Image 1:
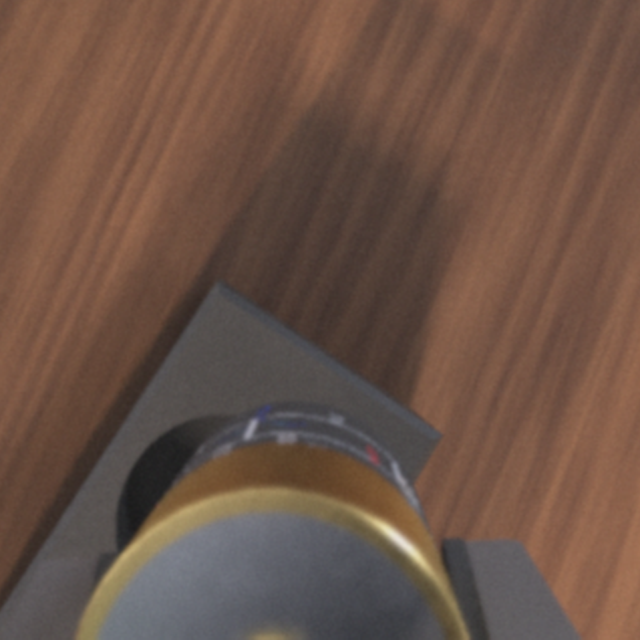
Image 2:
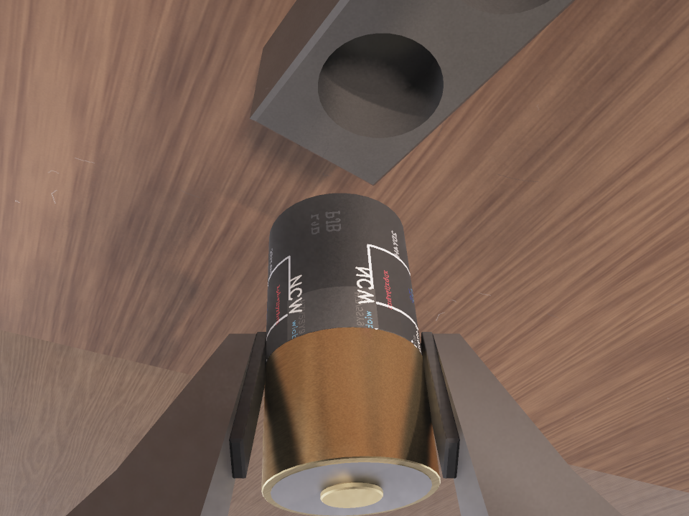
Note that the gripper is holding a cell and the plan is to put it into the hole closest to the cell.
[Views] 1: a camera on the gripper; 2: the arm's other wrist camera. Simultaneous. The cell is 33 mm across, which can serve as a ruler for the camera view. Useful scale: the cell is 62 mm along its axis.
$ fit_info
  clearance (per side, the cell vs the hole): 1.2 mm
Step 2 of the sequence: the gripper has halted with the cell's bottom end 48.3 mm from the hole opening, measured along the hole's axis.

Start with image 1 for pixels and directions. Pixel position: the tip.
(296, 533)
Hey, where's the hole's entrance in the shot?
(220, 524)
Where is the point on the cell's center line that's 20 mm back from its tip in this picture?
(290, 574)
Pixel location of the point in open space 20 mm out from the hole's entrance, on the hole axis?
(218, 553)
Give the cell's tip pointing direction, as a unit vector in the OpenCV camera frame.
[0.04, 0.19, 0.98]
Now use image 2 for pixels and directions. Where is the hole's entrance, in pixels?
(380, 89)
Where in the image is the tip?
(336, 239)
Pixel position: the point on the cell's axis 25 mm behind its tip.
(341, 325)
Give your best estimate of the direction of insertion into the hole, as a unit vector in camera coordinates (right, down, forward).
[0.03, -0.78, 0.62]
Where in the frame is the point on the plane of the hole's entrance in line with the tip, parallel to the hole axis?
(342, 113)
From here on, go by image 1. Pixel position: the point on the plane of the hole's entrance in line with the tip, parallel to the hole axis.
(282, 468)
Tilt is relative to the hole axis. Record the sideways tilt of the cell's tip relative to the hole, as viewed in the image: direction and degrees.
Right, 5°
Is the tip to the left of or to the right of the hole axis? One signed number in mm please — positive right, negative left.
10.3
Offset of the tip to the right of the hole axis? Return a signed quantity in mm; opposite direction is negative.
10.3
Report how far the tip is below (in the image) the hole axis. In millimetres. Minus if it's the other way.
-8.9
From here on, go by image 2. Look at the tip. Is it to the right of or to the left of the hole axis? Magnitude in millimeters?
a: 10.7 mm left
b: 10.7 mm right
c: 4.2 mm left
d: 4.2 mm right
a
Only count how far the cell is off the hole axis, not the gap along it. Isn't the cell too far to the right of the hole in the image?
No
